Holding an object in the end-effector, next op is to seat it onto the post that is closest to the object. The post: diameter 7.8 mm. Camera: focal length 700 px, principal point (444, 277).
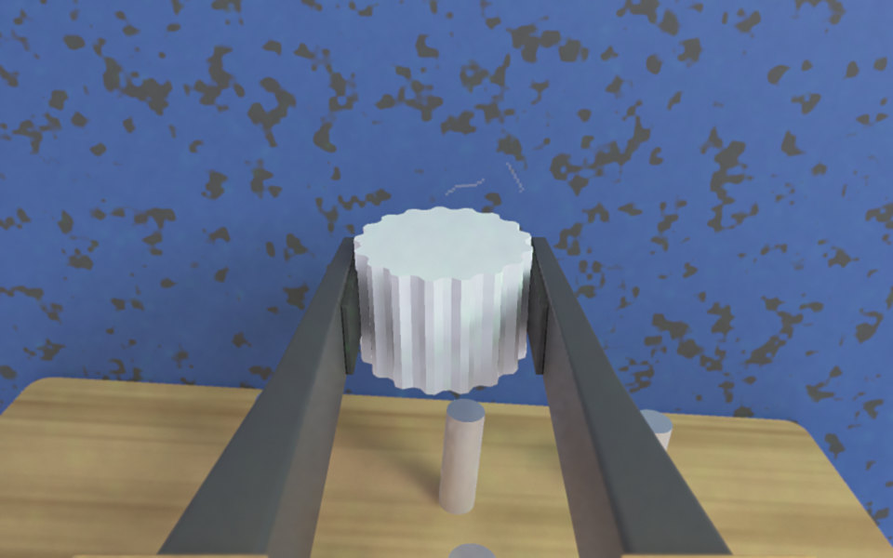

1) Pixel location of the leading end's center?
(443, 344)
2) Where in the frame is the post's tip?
(465, 410)
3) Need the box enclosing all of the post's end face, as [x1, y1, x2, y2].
[446, 398, 484, 422]
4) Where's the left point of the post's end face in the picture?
(446, 408)
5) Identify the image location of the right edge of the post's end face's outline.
(484, 412)
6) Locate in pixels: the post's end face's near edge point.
(465, 422)
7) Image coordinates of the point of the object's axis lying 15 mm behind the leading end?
(443, 274)
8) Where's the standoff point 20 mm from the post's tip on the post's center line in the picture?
(474, 325)
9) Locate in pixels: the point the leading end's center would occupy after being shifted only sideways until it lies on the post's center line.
(473, 341)
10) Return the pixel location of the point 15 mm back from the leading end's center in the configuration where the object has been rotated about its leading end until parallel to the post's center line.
(449, 274)
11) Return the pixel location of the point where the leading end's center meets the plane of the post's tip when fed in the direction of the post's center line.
(437, 414)
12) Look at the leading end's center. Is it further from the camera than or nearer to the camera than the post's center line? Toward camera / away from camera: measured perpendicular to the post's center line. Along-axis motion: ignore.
Nearer
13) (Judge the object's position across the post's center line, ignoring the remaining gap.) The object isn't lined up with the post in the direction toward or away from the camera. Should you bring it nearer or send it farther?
Farther
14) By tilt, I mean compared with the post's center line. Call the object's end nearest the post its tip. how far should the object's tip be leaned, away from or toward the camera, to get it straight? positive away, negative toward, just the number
-2°
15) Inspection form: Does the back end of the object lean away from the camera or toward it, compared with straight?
The back end leans 2° toward the camera.
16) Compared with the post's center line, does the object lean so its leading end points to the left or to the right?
Right
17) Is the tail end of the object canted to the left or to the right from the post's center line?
Left
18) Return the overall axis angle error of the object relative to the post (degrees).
4 degrees
